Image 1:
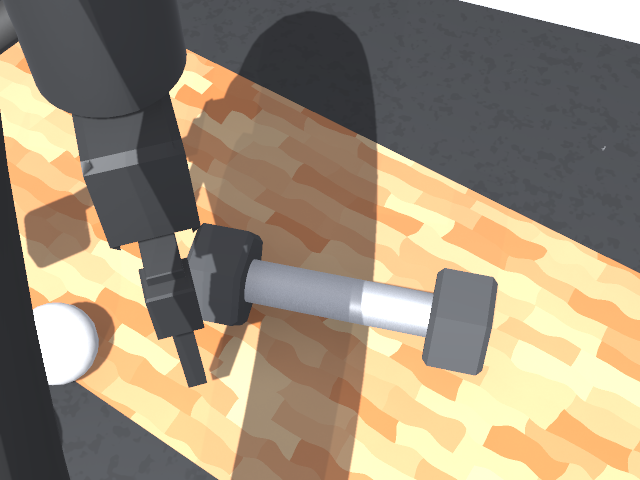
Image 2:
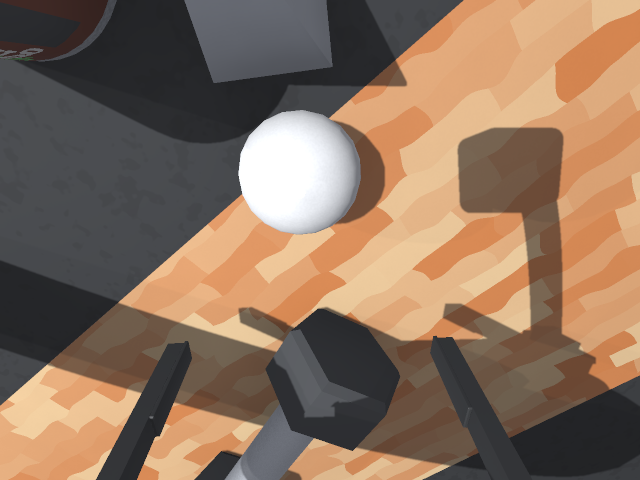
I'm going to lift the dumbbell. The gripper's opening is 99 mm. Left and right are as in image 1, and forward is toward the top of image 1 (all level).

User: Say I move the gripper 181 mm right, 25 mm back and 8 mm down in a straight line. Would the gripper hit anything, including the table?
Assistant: Yes
